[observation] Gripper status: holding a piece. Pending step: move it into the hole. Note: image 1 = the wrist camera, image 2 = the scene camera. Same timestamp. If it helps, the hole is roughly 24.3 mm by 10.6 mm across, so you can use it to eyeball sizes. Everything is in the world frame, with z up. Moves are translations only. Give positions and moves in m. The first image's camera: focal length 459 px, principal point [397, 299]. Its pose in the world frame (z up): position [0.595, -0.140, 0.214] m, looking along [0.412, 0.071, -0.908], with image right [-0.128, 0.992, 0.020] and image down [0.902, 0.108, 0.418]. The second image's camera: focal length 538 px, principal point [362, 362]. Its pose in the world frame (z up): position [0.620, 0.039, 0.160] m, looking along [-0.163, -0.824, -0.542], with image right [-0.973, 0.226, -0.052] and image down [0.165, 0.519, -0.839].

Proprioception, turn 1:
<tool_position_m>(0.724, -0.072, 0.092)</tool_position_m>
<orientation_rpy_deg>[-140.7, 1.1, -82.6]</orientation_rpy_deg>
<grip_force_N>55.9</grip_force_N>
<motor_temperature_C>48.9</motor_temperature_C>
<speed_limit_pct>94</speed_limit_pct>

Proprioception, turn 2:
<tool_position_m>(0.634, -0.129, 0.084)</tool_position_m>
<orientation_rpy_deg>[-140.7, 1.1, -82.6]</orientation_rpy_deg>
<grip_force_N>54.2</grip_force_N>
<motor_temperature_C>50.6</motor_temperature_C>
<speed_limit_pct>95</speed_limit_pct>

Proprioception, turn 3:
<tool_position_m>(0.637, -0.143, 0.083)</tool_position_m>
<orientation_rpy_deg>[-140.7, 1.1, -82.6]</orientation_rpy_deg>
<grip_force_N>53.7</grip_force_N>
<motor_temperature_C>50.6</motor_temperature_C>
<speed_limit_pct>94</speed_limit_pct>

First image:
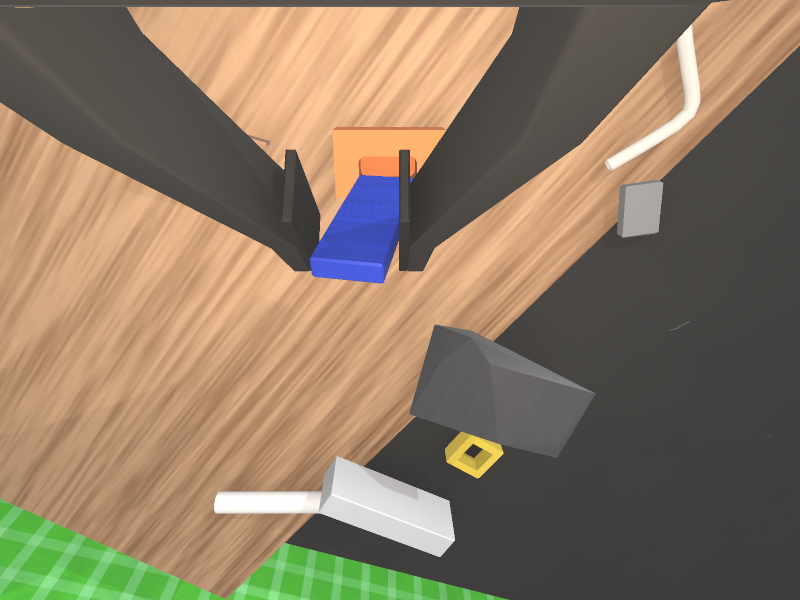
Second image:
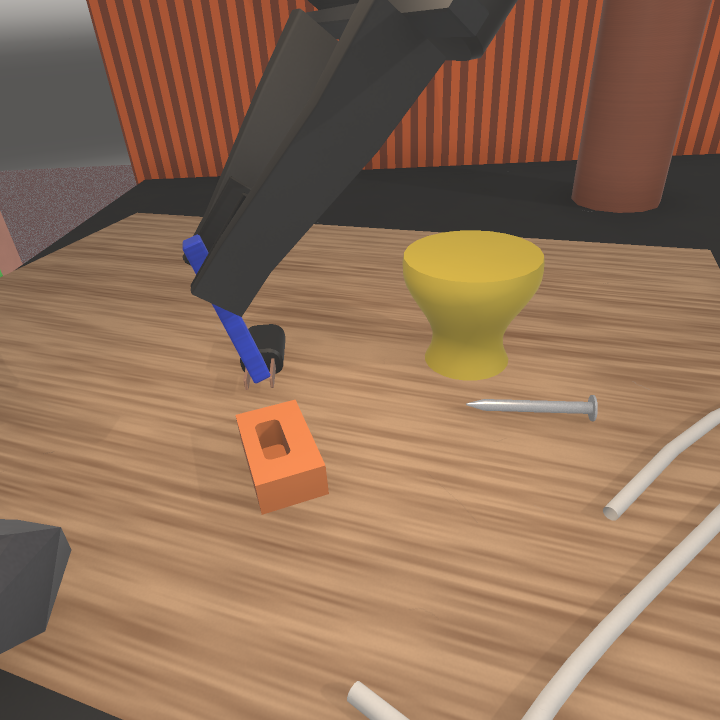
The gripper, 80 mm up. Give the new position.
(0.637, -0.143, 0.163)
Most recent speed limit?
94%
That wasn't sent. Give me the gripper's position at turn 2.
(0.634, -0.129, 0.084)
